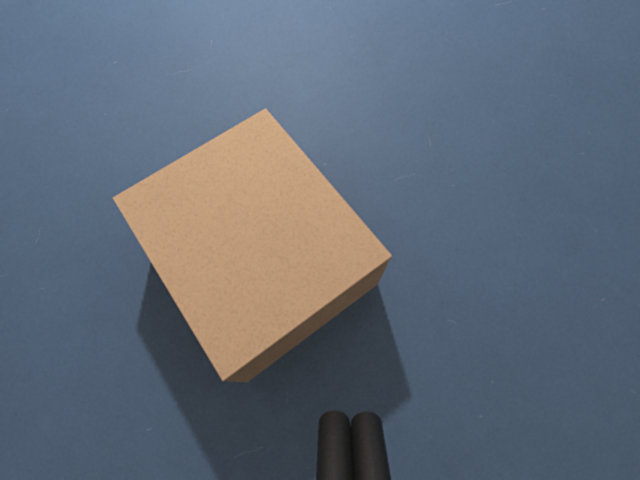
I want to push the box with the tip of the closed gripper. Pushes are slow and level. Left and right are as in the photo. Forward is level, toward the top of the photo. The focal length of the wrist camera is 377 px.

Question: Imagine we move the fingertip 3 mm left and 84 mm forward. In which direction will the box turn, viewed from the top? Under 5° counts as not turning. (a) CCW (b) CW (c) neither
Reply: a

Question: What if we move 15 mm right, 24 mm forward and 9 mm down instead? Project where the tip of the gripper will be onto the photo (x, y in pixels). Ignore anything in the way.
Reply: [381, 367]

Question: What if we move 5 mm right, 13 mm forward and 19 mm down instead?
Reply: [357, 393]

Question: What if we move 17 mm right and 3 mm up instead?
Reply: [393, 428]

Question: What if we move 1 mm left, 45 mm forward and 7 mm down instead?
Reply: [345, 319]
